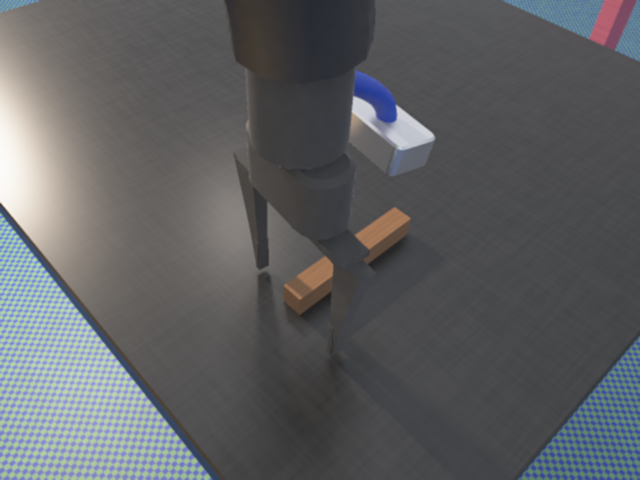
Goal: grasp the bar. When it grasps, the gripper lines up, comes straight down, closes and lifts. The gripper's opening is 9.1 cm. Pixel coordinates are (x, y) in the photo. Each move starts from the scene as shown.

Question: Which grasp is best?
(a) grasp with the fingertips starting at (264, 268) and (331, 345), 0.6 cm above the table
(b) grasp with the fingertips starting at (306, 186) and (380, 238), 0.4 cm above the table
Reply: (a)
